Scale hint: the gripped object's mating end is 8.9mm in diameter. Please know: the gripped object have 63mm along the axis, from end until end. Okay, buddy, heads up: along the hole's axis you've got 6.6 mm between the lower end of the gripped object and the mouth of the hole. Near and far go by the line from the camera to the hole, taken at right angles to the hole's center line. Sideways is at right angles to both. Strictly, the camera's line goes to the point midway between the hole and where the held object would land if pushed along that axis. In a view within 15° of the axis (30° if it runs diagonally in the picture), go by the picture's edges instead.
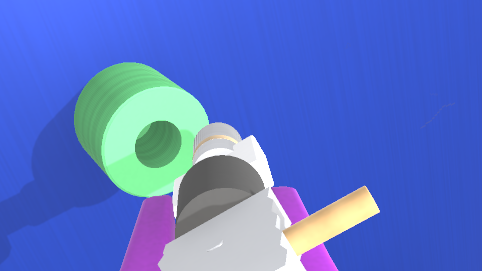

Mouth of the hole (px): [158, 144]
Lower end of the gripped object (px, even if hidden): [217, 146]
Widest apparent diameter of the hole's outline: 51 px
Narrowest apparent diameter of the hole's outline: 43 px
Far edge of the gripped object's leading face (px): [233, 162]
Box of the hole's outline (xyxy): [134, 120, 181, 168]
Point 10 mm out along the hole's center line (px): [181, 165]
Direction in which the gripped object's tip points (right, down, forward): [-0.01, -0.37, 0.93]
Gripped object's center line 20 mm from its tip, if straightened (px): [276, 191]
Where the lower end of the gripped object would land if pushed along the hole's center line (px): [201, 133]
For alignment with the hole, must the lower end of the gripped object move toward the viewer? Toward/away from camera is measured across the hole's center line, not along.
Yes
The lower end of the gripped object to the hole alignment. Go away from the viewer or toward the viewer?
Toward
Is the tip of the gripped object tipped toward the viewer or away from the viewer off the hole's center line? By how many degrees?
Away, 25°
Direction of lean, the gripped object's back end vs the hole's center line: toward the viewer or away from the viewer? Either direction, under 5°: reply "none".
Toward
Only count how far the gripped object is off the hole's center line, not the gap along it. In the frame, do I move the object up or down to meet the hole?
down
